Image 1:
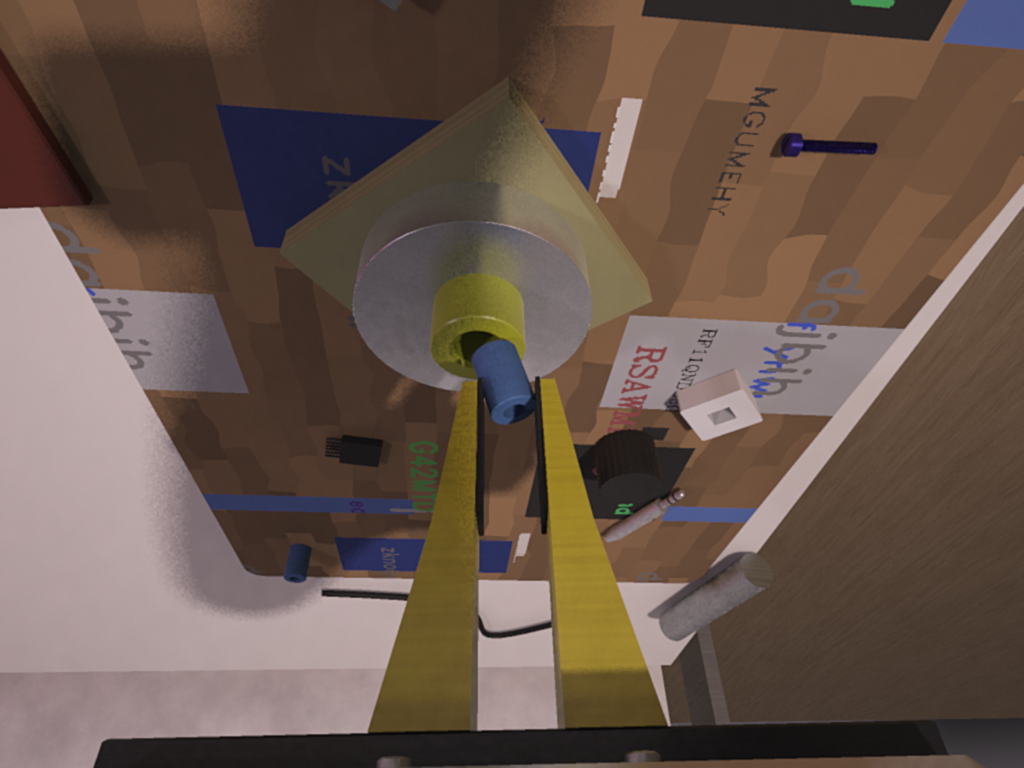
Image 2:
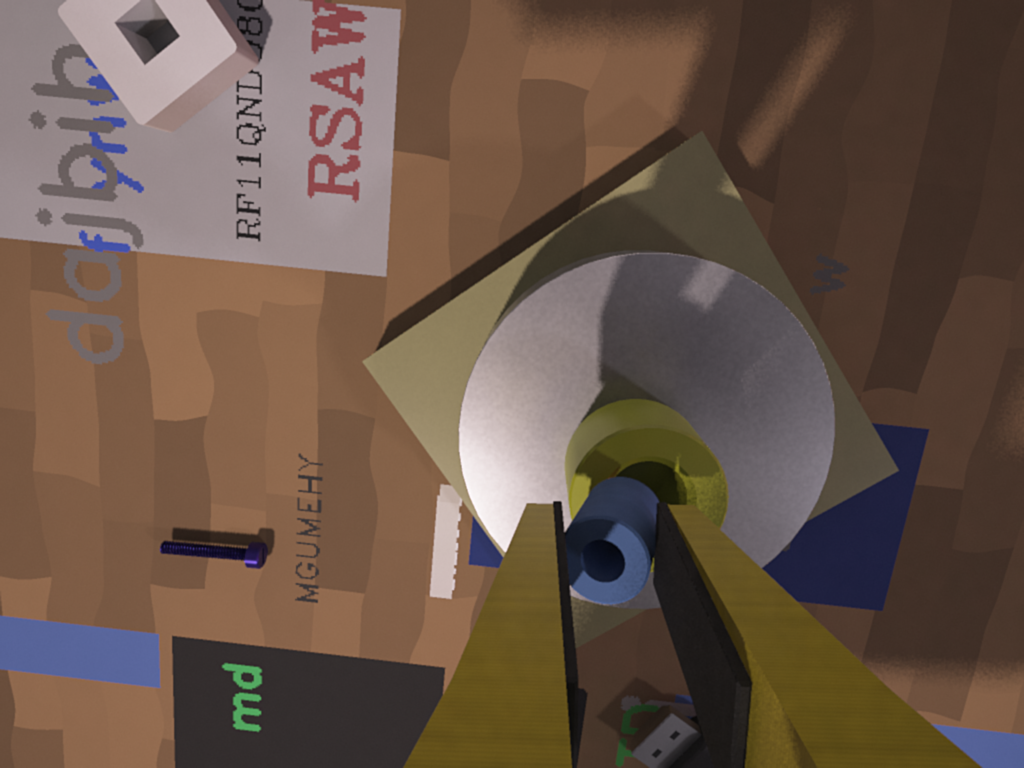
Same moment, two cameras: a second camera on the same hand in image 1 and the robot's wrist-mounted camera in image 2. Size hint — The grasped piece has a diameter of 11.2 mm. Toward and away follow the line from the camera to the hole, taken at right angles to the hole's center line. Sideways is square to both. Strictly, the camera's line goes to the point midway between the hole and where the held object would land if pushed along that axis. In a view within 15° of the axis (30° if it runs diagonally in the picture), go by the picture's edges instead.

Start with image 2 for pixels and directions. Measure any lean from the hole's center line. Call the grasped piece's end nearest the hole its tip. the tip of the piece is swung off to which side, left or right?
right
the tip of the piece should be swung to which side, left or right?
left
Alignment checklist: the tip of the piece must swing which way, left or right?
left
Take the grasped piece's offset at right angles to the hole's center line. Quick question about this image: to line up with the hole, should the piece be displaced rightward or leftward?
It should be displaced rightward.
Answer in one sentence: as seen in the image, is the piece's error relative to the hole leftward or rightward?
Its error is leftward.
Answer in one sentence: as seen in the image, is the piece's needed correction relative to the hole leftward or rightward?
Its needed correction is rightward.
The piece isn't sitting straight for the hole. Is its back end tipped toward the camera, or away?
Toward
